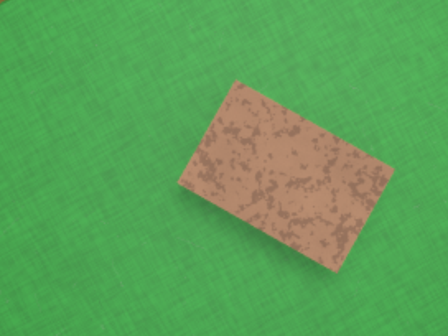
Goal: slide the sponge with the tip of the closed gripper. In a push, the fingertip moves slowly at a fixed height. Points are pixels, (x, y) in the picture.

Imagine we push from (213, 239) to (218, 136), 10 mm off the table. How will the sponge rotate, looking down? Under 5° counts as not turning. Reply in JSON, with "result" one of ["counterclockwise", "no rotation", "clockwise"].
{"result": "clockwise"}
